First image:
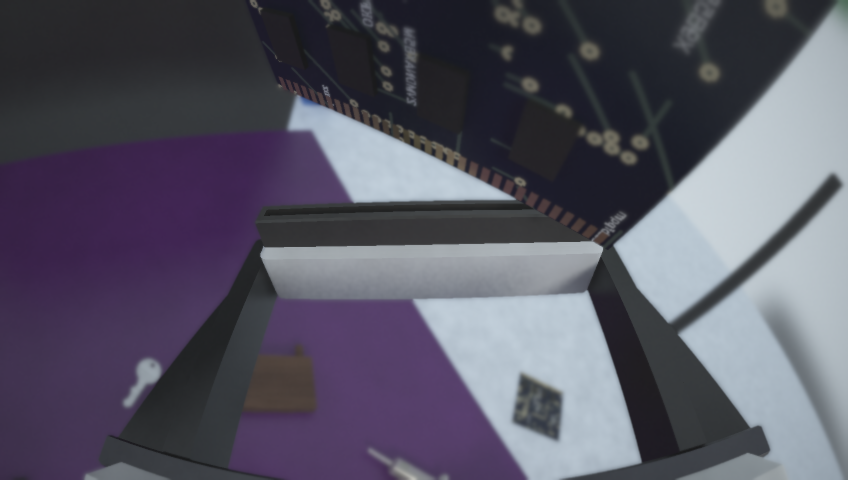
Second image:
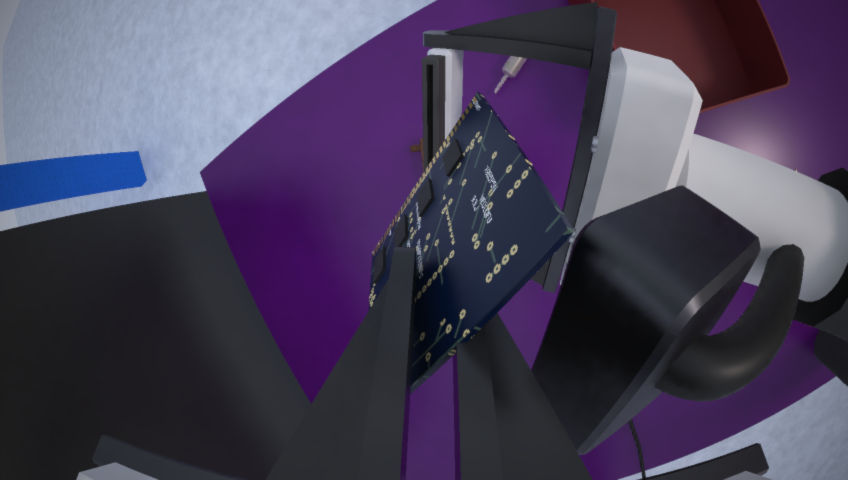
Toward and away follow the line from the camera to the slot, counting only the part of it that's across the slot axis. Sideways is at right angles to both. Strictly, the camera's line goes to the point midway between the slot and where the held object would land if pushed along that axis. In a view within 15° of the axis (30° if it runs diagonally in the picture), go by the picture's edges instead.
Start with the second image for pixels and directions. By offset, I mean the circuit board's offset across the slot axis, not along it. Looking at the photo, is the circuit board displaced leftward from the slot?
No
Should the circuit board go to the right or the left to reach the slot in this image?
The left
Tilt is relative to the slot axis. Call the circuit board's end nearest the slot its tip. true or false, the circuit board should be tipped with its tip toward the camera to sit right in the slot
true
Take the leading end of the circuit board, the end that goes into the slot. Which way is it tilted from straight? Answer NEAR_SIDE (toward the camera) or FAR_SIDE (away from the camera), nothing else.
FAR_SIDE
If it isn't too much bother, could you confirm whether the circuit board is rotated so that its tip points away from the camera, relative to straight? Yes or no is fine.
Yes
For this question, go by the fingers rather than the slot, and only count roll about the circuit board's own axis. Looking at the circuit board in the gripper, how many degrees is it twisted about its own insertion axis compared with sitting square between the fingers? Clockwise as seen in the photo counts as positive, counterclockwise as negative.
31°
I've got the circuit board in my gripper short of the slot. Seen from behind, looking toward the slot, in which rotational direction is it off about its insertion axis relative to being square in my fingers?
Clockwise
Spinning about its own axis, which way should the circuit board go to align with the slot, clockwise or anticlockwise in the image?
It should go anticlockwise.
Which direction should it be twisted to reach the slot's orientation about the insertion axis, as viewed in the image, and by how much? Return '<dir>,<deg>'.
counterclockwise,31
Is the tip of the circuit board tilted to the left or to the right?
The tip is tilted to the left.
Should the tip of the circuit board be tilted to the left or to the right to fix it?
The tip should be tilted to the right.
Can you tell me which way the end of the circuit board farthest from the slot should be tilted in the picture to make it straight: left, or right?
Left
